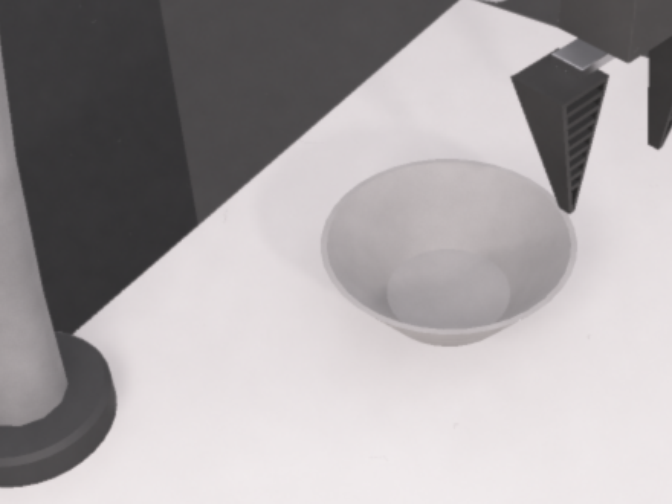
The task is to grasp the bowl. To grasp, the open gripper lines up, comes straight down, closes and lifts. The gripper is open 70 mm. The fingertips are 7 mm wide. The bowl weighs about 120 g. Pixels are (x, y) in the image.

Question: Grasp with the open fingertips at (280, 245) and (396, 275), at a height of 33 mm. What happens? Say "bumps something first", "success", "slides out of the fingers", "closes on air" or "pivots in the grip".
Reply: pivots in the grip
